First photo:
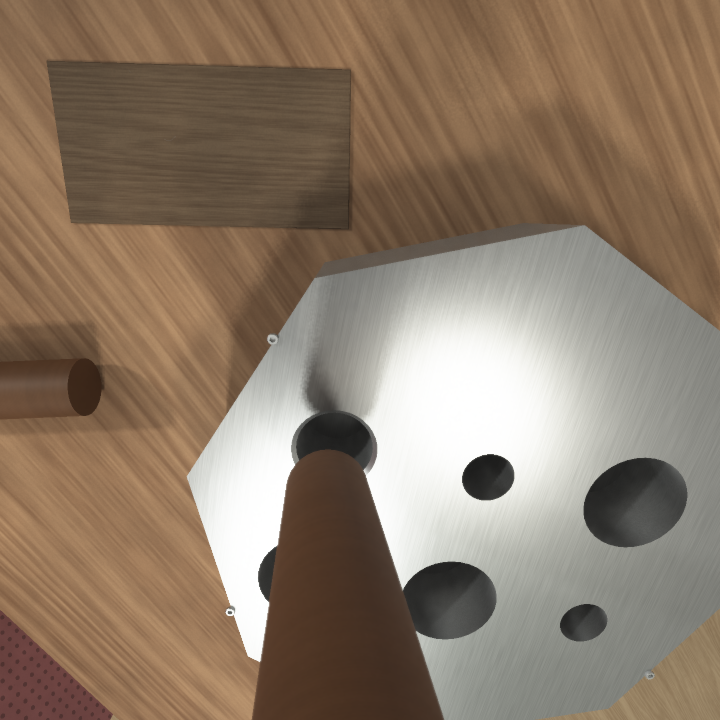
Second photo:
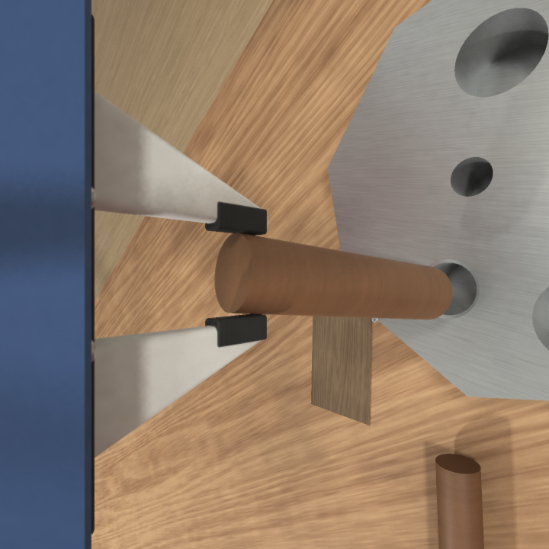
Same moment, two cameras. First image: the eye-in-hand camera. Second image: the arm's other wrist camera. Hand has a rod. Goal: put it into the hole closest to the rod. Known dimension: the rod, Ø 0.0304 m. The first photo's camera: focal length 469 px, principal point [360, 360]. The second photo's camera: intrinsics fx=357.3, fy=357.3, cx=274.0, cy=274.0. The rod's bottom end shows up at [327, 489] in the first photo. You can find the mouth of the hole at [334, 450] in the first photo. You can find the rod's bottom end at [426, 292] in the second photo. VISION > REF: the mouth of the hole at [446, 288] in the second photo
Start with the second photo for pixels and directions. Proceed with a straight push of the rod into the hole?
Not yet. Swing the rod's tail end 6° down in the image and 10° closer to the camera, pivoting on its tip. Move the rod 1.5 mm up in the image. Then push it straight in.
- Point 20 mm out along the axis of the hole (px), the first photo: [332, 474]
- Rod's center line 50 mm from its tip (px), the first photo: [333, 562]
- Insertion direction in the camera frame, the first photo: [-0.01, -0.29, 0.96]
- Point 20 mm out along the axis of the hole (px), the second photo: [433, 289]
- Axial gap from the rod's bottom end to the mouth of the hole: 30.2 mm
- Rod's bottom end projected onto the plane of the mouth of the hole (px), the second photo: [446, 291]
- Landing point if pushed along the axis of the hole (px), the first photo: [330, 450]

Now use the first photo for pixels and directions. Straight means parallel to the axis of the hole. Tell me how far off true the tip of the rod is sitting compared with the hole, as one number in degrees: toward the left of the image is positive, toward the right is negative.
4°

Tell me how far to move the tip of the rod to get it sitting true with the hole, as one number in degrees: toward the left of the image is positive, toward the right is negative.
-4°
